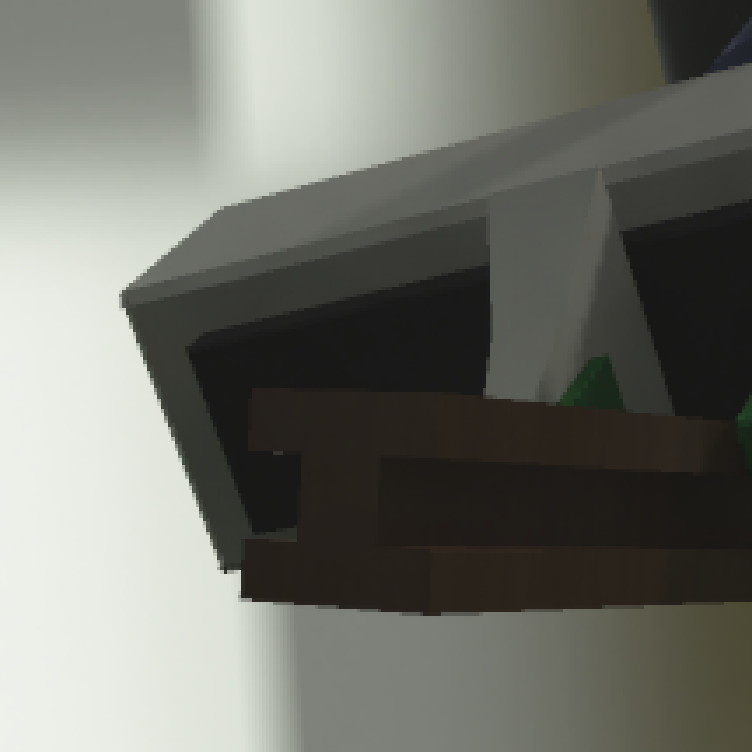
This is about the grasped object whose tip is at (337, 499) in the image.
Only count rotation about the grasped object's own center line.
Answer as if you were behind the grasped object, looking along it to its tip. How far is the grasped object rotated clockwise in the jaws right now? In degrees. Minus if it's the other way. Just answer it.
-13
